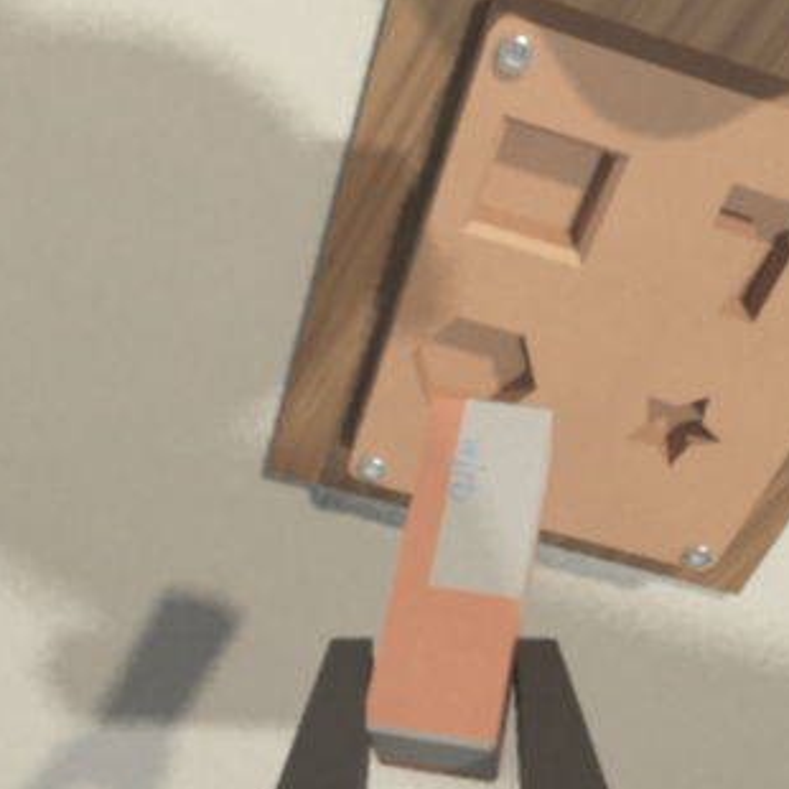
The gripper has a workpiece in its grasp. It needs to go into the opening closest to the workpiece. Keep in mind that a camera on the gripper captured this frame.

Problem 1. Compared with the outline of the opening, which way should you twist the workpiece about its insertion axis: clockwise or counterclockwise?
Twist it clockwise.
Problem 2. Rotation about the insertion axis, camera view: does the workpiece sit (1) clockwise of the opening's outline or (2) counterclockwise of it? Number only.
2
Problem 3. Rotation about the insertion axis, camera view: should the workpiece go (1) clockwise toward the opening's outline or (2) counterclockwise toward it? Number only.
1
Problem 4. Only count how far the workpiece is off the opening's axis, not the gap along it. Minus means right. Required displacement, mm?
-6 mm
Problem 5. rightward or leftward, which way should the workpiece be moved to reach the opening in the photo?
rightward
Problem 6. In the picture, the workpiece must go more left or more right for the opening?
More right
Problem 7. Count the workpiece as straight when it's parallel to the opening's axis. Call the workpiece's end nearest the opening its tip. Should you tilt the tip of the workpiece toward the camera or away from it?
away
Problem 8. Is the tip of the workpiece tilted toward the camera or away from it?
toward
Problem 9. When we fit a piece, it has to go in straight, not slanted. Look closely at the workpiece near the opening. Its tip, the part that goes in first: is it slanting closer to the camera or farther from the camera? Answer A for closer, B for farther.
A
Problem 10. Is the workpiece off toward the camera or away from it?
toward
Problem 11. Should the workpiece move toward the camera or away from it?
away
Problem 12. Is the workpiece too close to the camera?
Yes.
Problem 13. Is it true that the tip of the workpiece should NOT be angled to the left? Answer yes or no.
no
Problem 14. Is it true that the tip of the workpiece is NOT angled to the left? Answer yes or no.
yes
